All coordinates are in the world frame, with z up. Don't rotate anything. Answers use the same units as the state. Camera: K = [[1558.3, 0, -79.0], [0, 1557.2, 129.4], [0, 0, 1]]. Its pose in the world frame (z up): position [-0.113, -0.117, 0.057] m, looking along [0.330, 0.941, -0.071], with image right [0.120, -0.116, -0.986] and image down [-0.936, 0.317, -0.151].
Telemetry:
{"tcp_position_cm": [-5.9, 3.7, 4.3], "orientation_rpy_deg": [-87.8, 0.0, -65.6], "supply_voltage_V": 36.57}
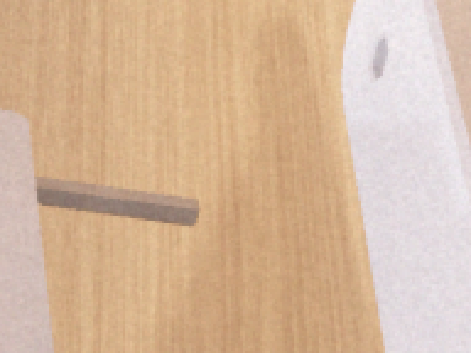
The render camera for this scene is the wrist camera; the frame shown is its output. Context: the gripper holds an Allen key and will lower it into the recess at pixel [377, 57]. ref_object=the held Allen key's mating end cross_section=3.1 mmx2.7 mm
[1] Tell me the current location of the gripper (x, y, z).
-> [-5.9, 3.7, 4.3]
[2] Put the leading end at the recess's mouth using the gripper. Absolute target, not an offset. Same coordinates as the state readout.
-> [-5.9, -0.7, 4.1]
